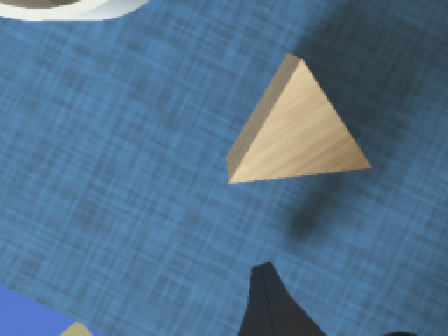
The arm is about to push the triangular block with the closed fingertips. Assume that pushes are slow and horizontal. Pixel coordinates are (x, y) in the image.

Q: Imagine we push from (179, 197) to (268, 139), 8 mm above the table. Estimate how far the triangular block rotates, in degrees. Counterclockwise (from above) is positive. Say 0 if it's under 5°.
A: 0
